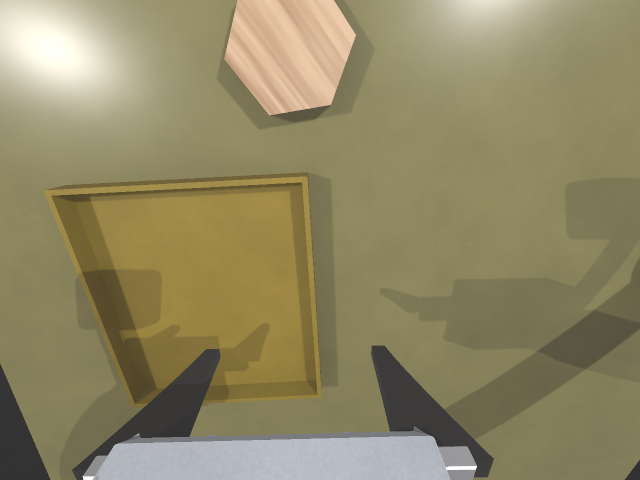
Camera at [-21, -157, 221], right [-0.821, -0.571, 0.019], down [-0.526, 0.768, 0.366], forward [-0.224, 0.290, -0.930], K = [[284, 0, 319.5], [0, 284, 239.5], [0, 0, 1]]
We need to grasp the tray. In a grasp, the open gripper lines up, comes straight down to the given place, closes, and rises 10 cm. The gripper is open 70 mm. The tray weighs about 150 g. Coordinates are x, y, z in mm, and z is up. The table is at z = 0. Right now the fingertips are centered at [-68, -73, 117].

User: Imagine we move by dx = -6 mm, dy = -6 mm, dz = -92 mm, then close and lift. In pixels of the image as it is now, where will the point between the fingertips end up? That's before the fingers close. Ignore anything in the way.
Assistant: [314, 260]

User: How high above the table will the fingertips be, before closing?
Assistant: 25 mm

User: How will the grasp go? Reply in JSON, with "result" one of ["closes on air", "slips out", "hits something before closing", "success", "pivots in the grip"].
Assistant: {"result": "closes on air"}

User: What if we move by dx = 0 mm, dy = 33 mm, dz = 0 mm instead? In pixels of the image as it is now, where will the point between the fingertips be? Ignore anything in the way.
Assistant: [259, 394]

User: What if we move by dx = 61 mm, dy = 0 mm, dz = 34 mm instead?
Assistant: [118, 344]
